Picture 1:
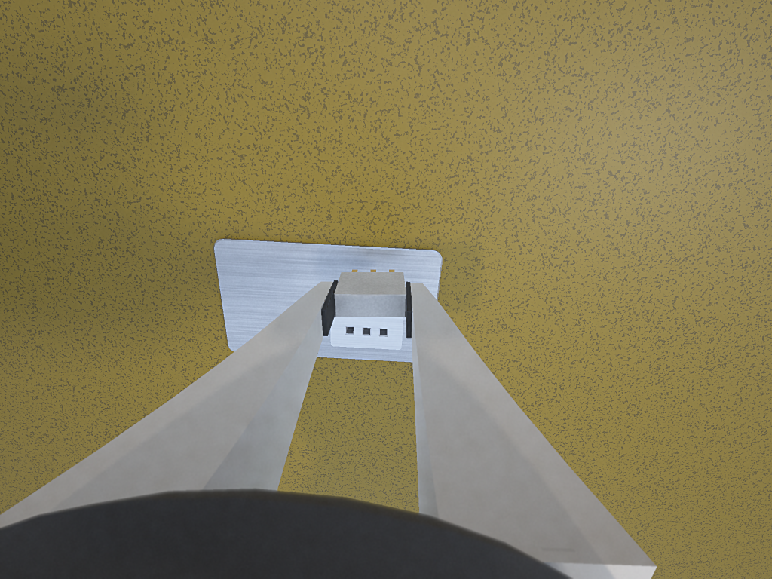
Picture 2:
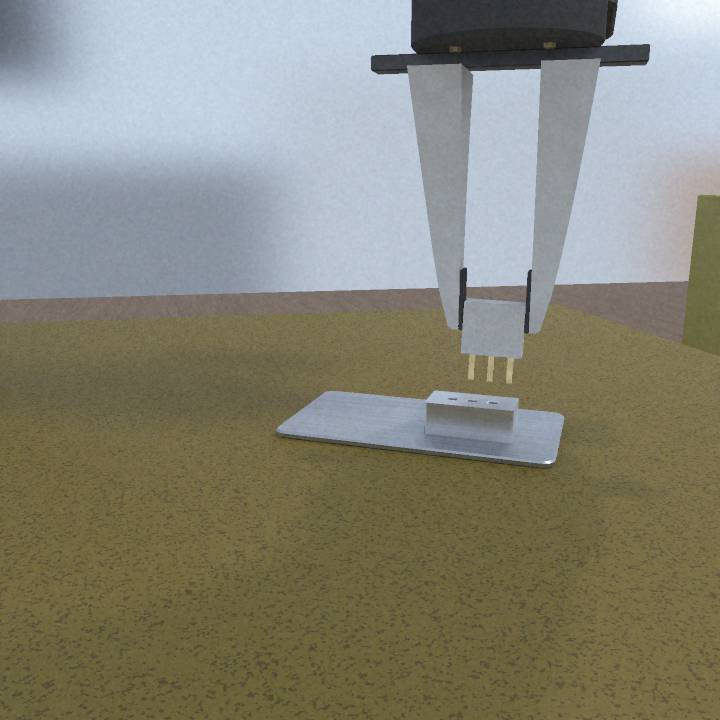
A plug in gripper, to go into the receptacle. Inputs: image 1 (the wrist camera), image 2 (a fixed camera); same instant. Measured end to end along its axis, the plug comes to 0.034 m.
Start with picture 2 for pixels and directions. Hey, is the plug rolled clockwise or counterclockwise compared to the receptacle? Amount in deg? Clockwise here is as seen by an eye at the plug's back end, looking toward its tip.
counterclockwise, 2°
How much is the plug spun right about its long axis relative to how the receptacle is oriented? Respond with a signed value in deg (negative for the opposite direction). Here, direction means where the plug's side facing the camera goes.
+2
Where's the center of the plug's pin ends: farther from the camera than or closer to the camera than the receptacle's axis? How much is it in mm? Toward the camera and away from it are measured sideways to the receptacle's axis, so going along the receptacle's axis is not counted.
farther, 30 mm
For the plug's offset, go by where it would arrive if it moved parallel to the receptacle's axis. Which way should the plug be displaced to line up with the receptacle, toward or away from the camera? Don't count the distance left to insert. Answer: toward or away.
toward
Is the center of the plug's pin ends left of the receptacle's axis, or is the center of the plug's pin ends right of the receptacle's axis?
right
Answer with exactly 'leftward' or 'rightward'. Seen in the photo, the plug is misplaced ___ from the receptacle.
rightward
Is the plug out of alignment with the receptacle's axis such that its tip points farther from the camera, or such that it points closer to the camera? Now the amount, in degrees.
0°
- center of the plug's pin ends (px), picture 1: (373, 272)
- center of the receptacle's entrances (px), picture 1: (366, 331)
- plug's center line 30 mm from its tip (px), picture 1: (370, 301)
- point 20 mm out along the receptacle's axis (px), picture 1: (363, 355)
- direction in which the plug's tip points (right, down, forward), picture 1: [0.00, -0.40, 0.92]
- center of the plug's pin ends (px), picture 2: (489, 380)
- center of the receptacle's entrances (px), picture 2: (472, 400)
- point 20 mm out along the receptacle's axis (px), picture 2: (474, 350)
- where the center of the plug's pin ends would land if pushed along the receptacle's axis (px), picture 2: (489, 381)
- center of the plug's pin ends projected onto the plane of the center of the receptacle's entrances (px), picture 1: (373, 271)
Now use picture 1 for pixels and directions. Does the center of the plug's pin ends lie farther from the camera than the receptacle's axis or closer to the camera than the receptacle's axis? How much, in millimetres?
closer, 30 mm
